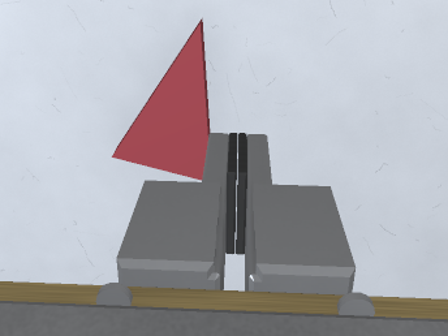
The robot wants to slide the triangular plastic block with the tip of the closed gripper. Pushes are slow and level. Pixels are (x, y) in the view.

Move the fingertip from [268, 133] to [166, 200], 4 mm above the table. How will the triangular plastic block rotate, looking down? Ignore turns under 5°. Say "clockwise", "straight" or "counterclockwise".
clockwise
